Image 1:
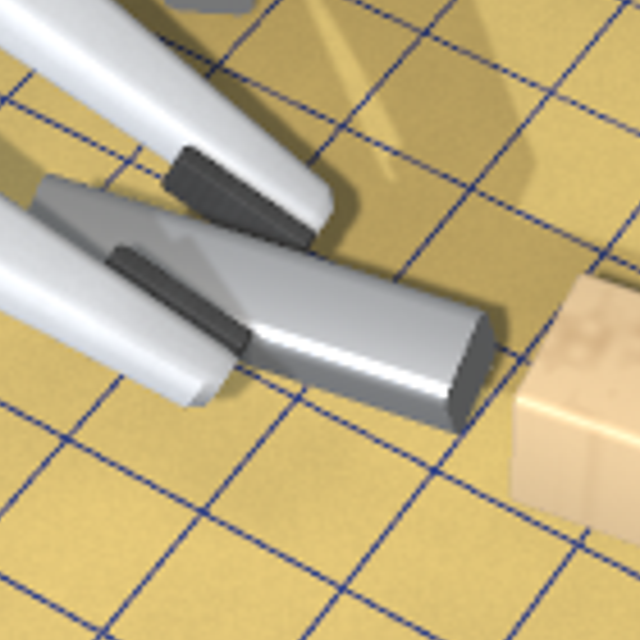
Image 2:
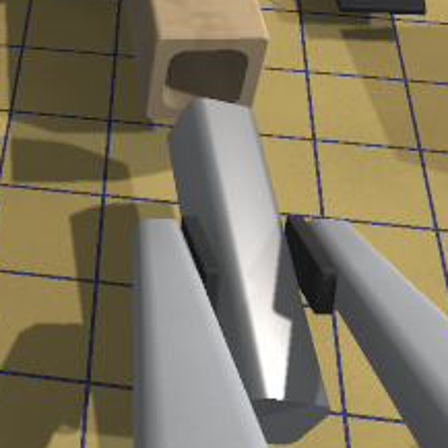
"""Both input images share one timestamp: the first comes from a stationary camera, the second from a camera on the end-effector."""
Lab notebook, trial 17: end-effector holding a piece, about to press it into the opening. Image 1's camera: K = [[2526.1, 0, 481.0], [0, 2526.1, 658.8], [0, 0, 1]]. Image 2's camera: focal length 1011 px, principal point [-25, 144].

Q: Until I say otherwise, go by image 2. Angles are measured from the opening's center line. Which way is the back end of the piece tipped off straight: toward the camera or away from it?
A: The back end is tipped away from the camera.
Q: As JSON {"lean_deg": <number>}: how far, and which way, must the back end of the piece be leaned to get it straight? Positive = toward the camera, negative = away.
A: {"lean_deg": 2}
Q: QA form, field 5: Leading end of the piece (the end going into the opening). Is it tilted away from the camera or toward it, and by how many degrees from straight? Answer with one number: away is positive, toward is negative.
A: -2°
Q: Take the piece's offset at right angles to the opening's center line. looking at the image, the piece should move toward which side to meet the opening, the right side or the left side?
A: the right side
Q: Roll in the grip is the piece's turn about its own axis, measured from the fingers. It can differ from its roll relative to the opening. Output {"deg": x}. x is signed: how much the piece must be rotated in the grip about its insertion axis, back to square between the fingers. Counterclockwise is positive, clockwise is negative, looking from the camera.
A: {"deg": 18}
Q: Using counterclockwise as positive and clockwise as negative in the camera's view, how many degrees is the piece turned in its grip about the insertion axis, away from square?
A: -18°
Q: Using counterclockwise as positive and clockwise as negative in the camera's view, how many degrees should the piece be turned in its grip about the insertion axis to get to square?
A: +18°
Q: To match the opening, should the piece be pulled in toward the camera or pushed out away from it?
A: Pulled in
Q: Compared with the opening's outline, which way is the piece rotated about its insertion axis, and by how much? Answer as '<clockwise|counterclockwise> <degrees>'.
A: clockwise 18
